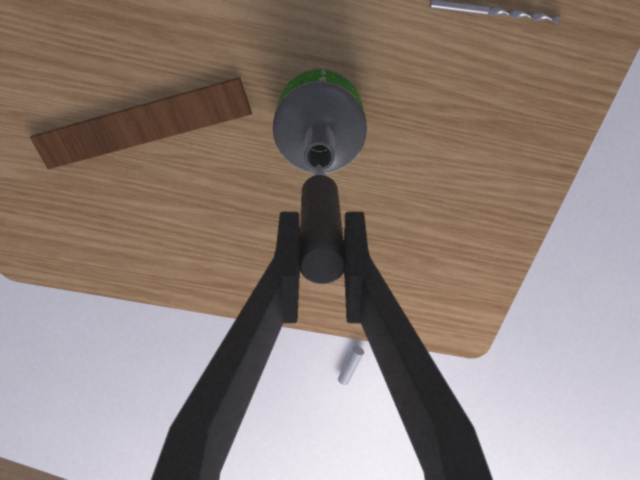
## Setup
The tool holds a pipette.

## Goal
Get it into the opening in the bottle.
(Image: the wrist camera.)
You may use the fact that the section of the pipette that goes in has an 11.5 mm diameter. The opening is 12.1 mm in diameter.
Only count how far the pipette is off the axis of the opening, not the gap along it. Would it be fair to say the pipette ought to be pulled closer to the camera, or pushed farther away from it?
pulled

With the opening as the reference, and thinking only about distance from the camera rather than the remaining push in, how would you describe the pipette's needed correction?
Closer to the camera
